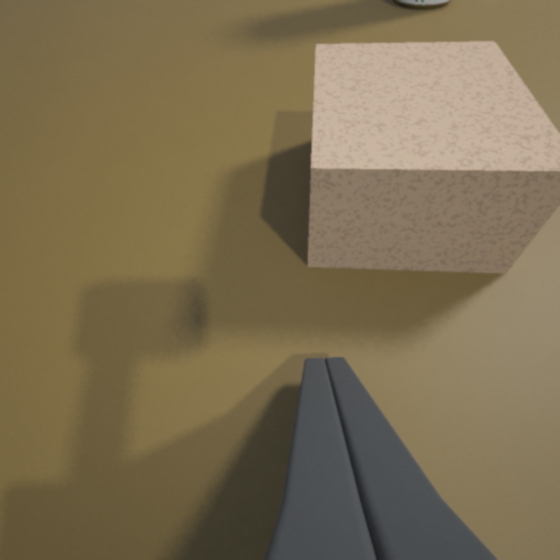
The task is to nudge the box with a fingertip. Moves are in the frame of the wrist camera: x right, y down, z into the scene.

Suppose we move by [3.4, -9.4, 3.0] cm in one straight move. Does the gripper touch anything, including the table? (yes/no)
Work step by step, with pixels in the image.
Path of the gripper's tip: [324, 367] to [402, 103]
Height above the table: 0.5 cm to 3.5 cm
After 4.5 cm, a finger hits the box at [376, 228].
Answer: yes

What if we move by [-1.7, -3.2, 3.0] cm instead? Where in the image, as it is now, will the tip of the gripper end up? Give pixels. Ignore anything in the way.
[271, 264]

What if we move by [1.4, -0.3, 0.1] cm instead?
[369, 358]
